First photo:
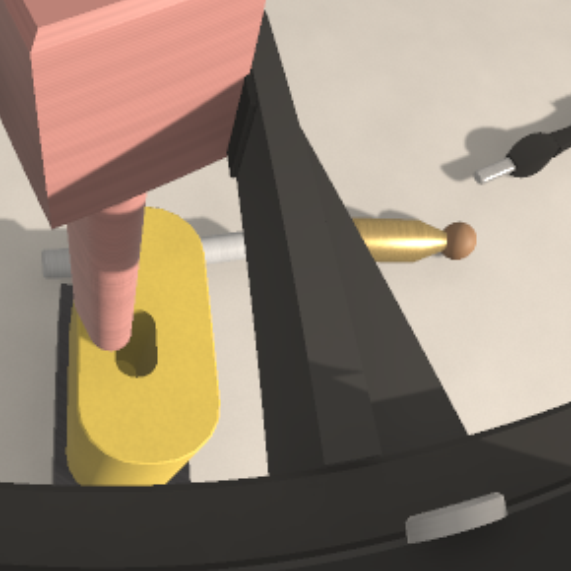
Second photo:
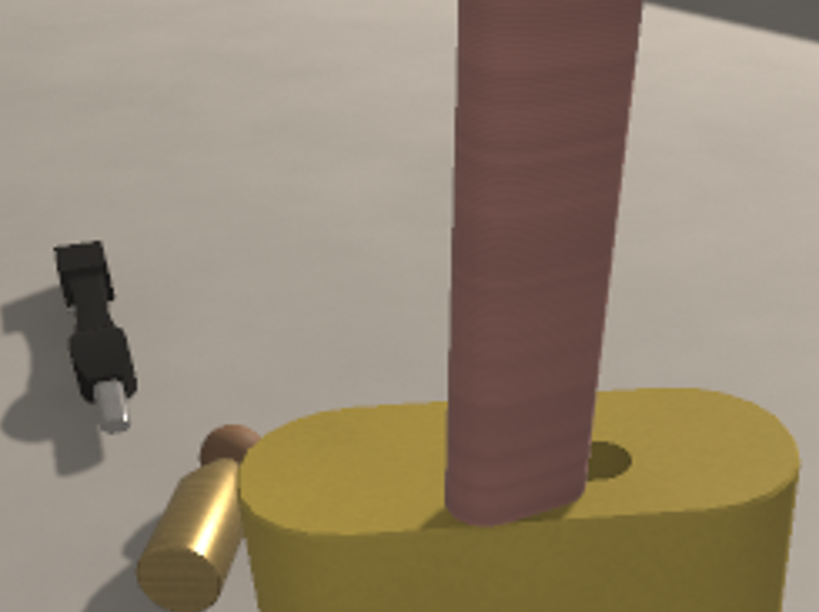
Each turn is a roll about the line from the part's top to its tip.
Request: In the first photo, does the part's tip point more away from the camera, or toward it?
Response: Away
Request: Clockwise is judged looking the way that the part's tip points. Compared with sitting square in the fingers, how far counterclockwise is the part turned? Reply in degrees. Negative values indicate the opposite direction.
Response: 25
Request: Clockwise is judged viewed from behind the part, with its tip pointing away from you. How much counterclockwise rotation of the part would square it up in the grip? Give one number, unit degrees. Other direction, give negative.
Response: -25
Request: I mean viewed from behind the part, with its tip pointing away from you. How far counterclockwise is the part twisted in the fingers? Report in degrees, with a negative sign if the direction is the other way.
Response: 25
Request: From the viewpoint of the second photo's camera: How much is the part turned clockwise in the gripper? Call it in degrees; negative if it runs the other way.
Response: -25
